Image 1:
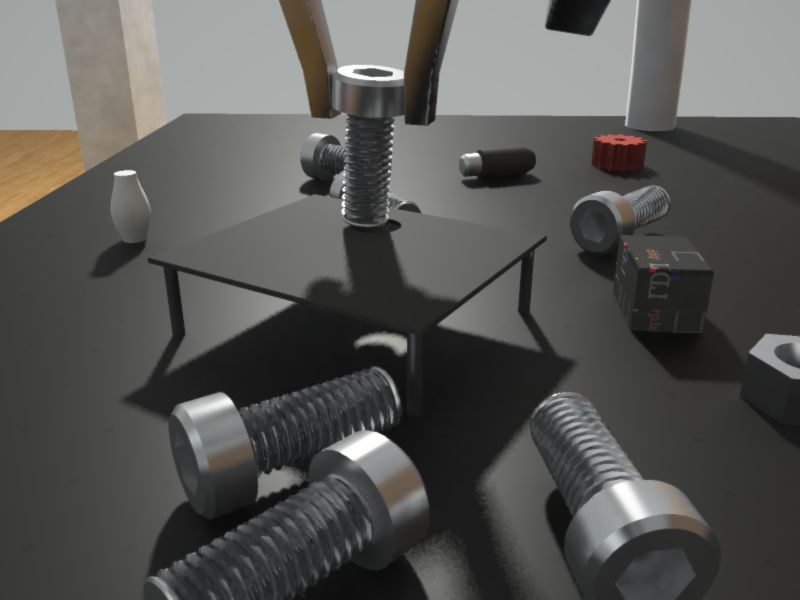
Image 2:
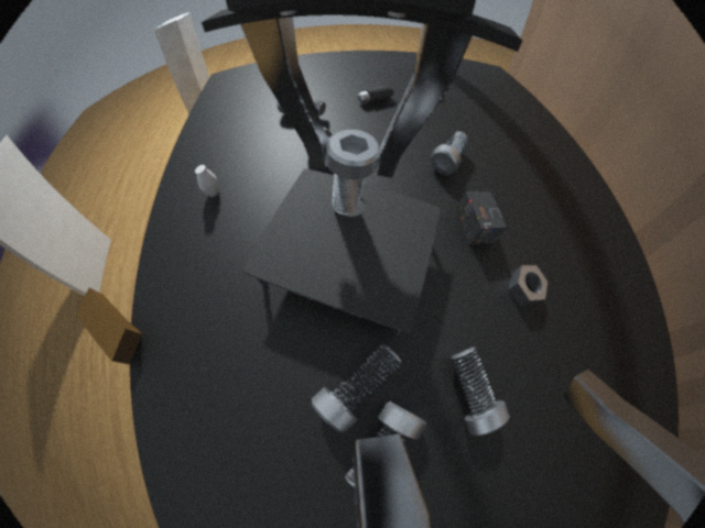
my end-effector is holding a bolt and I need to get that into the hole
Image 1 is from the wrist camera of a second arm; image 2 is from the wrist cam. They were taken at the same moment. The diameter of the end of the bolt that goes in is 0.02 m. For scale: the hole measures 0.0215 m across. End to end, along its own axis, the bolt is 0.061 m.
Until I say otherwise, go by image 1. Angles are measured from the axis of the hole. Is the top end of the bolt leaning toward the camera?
Yes
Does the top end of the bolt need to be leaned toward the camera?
No
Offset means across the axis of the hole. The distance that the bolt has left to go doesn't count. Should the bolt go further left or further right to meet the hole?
right
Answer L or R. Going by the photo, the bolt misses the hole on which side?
L
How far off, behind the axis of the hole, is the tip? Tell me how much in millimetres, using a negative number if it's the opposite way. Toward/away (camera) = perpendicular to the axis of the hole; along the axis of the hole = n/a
-0.4
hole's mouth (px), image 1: [376, 225]
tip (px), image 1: [365, 219]
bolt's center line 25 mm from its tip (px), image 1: [368, 163]
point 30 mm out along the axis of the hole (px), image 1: [375, 155]
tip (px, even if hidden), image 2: [345, 204]
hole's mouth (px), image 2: [351, 205]
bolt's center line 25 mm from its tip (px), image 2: [348, 183]
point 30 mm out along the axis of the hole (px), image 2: [352, 178]
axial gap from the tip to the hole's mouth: 2.7 mm
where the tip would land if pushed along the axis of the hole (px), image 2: [345, 206]
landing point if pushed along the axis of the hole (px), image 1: [365, 225]
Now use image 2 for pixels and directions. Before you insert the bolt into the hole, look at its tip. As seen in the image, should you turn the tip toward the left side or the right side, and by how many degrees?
The right side, 5 degrees
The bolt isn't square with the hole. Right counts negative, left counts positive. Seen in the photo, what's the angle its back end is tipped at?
-5°
